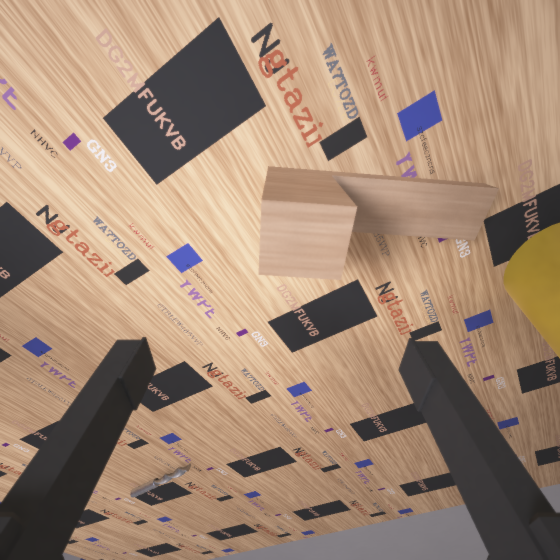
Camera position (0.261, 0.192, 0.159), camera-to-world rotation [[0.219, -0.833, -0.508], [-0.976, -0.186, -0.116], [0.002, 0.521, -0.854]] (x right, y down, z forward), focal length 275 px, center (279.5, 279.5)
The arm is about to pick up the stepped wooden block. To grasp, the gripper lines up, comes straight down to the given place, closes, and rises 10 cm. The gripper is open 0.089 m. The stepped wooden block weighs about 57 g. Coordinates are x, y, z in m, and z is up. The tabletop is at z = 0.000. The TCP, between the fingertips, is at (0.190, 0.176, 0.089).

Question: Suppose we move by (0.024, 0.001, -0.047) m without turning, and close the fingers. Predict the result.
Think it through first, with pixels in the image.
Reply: Open fingertips: (190, 238) and (385, 240)
Their height above the table: 0.042 m
Way in: clear.
The fingers overlap it by 0.024 m from their tips.
Width at the pads: 0.033 m
Once gripped, the pads press on it head-on.
Weight: about 57 g
Center of mass: (338, 211), 0.022 m horizontally from the middle of where it's gripped
The pads can hold that.
Answer: It's held firmly, and lifts cleanly.

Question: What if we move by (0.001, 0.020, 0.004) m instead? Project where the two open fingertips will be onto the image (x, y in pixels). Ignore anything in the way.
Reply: (87, 350) and (354, 351)

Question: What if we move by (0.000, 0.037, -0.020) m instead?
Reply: (76, 301) and (299, 302)

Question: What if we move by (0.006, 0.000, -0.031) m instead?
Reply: (179, 290) and (381, 291)

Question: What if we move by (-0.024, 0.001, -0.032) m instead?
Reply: (176, 338) and (355, 339)

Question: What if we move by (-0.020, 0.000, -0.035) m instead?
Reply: (180, 328) and (358, 329)

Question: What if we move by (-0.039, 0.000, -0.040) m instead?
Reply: (181, 348) and (344, 349)

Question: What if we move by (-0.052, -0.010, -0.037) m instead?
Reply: (197, 371) and (354, 372)

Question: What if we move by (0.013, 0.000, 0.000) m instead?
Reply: (151, 326) and (420, 327)
